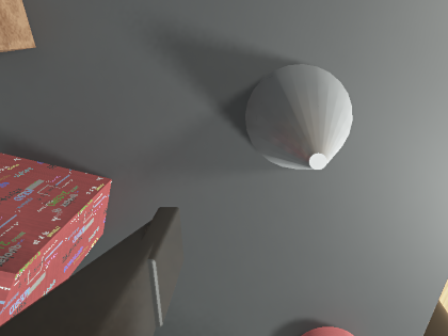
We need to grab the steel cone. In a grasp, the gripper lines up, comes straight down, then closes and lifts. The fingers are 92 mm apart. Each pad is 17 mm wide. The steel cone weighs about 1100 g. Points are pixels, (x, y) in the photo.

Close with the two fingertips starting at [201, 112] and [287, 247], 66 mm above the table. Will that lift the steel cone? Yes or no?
No
